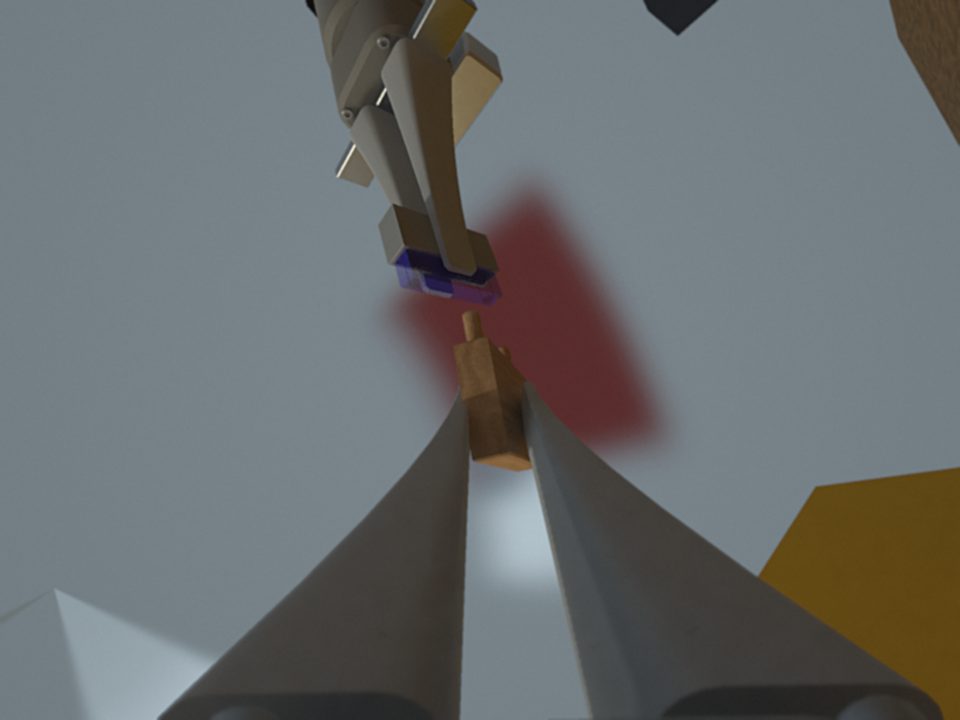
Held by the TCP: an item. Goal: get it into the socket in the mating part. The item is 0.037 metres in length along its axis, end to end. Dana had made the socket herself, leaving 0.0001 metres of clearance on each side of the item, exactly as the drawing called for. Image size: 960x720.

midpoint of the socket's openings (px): (455, 291)
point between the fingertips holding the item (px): (496, 403)
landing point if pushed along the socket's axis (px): (461, 255)
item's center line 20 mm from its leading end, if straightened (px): (510, 395)
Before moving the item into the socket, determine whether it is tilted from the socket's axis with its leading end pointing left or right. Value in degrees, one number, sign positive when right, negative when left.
7
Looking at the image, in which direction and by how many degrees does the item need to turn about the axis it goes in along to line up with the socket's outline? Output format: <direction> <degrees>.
counterclockwise 33
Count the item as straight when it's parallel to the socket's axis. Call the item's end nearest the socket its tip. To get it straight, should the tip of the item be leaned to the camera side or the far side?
Lean it 7° to the far side.
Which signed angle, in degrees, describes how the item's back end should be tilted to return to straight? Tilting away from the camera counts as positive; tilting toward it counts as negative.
-7°
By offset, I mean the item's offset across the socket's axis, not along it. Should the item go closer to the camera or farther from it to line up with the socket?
Farther
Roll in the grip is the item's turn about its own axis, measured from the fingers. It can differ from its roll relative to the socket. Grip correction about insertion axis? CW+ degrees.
+18°
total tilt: 10°
